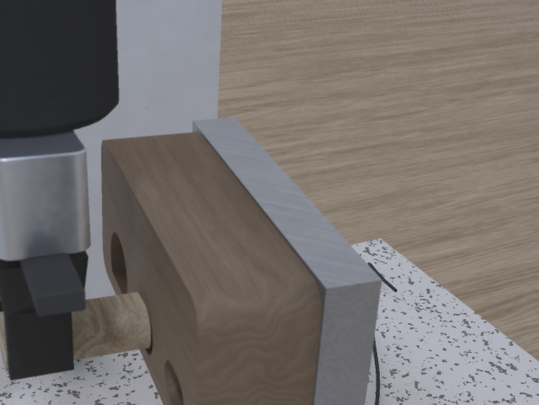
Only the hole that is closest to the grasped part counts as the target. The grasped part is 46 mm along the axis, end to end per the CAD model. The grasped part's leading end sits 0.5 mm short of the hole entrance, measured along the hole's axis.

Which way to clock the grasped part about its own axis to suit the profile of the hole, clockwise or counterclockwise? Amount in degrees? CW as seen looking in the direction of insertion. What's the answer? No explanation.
Clockwise, 6°
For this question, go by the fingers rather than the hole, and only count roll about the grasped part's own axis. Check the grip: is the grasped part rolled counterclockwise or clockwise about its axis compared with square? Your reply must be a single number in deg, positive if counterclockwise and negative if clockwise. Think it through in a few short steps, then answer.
Across its tip, its midline runs from [141, 298] to [142, 340]
Square in the fingers, that would run from [141, 298] to [142, 340]
So it's rolled about 0°
Final answer: 0
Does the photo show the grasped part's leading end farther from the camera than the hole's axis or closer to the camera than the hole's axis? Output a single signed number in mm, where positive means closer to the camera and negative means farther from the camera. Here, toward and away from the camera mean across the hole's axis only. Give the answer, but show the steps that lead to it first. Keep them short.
Tip at [142, 319], hole at [143, 323]
Gap along the axis ≈ 0.5 mm
Pushed straight in, it lands at [143, 319]
Its miss has a component of 0.9 px closer to the camera
Scale that way ≈ 0.61 px/mm
Offset = 0.9 / 0.61 = 1.5 mm
Final answer: 1.5
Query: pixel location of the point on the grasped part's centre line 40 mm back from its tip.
[21, 338]
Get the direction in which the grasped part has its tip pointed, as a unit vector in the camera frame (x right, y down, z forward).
[0.93, -0.11, 0.35]
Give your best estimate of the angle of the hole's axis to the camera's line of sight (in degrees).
78°
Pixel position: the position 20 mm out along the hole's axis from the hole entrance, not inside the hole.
[85, 332]
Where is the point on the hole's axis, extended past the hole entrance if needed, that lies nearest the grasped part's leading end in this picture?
[142, 323]
